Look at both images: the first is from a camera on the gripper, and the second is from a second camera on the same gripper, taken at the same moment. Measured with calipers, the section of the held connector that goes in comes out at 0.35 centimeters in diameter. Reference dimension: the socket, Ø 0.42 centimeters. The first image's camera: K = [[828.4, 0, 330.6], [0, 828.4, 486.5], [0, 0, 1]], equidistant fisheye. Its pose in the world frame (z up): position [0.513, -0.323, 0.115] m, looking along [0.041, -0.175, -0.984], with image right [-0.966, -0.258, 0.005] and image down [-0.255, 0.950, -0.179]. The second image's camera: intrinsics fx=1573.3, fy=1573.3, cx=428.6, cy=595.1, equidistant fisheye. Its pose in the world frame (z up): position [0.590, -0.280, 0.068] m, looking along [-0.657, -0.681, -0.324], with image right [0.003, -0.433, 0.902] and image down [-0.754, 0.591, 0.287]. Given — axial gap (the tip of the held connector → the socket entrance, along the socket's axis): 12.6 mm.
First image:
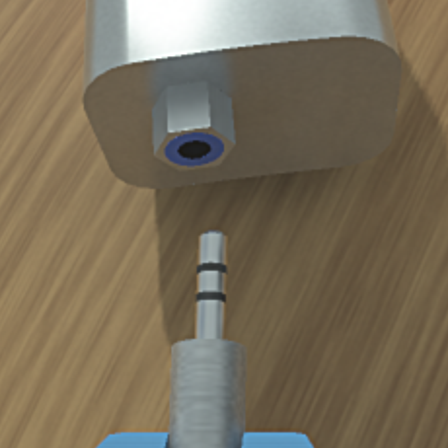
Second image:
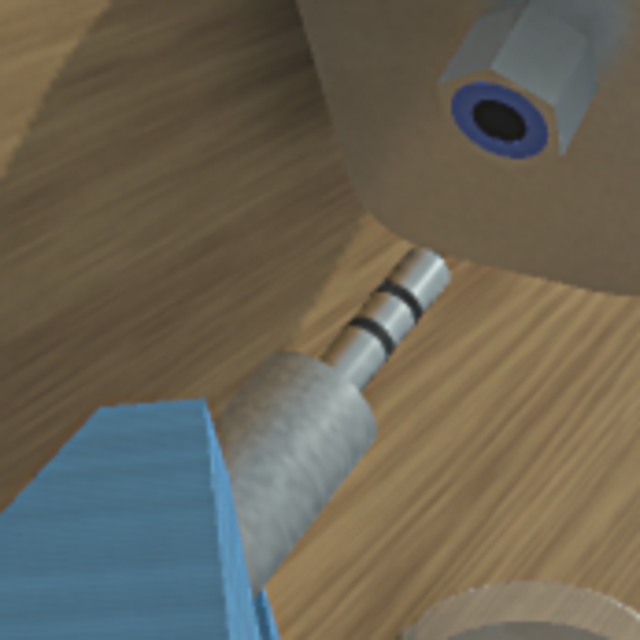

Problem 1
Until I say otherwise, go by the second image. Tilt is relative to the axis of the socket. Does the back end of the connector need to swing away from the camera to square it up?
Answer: Yes
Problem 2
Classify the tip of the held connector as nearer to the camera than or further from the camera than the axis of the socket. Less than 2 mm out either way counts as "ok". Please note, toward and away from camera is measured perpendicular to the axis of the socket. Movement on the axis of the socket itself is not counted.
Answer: ok
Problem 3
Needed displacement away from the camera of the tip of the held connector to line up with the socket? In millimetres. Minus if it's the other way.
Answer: -1
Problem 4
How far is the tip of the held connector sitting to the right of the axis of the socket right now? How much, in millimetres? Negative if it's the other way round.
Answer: 1
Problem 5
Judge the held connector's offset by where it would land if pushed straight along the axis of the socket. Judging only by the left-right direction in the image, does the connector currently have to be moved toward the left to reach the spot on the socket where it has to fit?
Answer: Yes
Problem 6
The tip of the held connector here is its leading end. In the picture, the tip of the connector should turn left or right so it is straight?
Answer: left
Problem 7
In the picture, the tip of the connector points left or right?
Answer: right
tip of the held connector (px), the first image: [213, 234]
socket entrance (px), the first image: [194, 149]
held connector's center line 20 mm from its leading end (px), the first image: [207, 399]
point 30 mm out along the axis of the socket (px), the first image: [212, 374]
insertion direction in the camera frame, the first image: [-0.12, -0.98, 0.18]
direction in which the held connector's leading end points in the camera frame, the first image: [0.00, -1.00, 0.08]
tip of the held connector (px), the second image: [431, 263]
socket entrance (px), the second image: [499, 120]
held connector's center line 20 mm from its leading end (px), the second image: [265, 468]
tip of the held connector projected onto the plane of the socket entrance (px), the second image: [501, 136]
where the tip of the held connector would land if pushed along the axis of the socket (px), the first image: [207, 148]
